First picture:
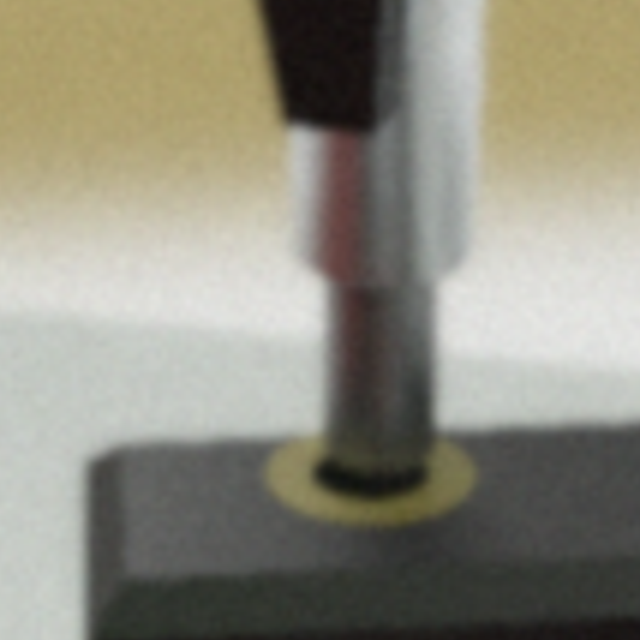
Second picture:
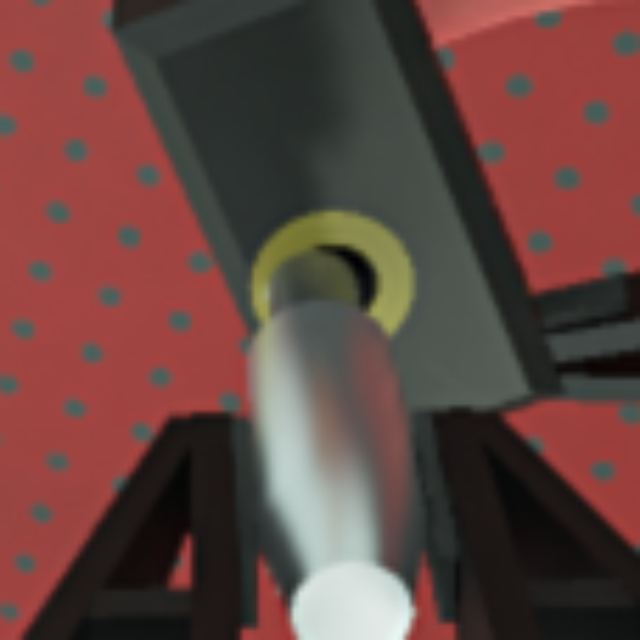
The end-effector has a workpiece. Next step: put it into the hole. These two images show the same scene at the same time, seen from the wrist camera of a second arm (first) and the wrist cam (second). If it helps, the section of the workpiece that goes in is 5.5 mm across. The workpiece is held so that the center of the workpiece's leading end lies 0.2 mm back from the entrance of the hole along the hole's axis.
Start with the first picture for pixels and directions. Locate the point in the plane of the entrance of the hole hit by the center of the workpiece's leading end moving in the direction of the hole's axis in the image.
[379, 461]
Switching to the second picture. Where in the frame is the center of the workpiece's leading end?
[311, 285]
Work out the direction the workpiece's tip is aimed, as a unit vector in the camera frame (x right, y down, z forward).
[0.00, -0.39, 0.92]
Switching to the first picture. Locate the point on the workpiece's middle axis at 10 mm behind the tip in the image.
[382, 268]
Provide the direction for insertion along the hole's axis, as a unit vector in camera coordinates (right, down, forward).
[0.01, 0.88, 0.48]
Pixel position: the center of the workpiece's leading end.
[379, 459]
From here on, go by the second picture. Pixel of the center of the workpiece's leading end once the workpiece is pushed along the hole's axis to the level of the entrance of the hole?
[311, 284]
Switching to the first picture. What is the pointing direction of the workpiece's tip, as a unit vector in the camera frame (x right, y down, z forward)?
[0.01, 0.88, 0.48]
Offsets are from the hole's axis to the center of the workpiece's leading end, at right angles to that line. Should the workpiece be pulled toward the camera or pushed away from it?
pulled
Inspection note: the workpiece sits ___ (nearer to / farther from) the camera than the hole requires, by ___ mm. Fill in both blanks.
Farther from, 1.2 mm
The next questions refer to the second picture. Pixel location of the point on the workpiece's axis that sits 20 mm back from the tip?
[331, 444]
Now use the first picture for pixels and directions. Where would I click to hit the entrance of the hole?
[370, 473]
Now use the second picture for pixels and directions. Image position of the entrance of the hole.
[332, 285]
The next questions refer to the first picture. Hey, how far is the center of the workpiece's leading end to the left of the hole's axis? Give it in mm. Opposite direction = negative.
-0.4
